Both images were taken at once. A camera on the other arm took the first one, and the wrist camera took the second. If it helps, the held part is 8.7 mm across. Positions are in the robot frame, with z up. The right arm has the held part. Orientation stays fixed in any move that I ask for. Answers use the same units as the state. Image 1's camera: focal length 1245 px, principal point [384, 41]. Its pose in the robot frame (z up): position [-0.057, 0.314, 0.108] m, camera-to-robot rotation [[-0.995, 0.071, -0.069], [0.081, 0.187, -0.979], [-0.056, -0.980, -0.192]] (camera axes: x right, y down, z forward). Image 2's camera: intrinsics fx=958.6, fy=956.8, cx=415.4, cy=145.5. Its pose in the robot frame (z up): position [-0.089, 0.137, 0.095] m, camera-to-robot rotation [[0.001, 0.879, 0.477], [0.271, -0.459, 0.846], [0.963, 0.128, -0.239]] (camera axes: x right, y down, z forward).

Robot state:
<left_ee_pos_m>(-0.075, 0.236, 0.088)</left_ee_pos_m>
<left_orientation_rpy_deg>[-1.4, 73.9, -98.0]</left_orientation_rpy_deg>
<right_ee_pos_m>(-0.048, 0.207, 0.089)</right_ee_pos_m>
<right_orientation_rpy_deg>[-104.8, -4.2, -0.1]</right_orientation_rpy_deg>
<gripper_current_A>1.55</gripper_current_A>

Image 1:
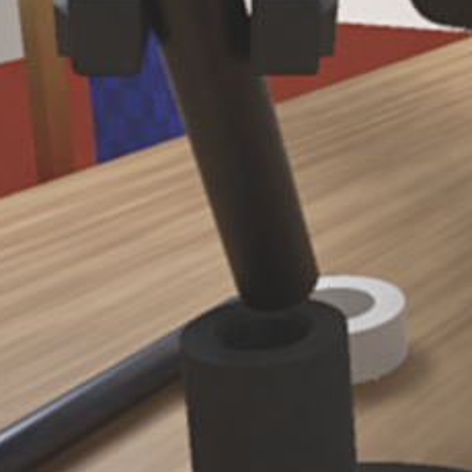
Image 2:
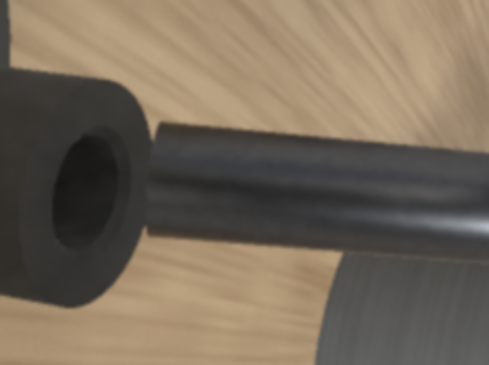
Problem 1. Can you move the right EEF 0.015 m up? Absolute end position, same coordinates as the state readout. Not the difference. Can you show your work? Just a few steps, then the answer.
Now at (-0.048, 0.207, 0.089)
Move by (0.000, 0.000, 0.015)
x: -0.048 + 0.000 = -0.048
y: 0.207 + 0.000 = 0.207
z: 0.089 + 0.015 = 0.104
Answer: (-0.048, 0.207, 0.104)

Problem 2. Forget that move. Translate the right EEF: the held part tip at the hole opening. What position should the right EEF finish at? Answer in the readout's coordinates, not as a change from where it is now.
(-0.046, 0.207, 0.084)
